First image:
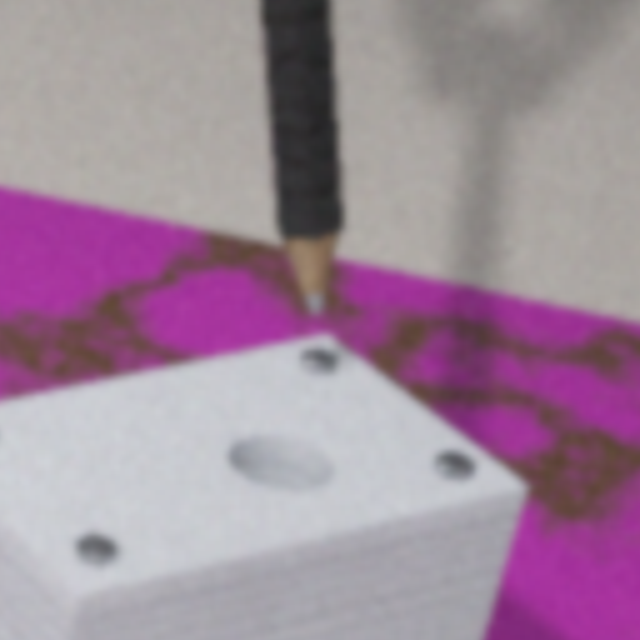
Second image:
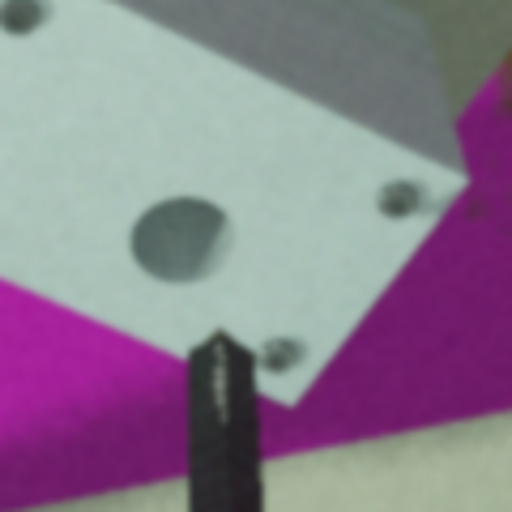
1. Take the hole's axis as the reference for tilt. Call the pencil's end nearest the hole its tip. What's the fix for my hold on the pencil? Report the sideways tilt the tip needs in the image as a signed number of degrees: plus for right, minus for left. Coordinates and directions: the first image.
-15°
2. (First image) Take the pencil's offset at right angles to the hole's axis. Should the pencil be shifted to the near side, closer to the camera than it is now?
Yes
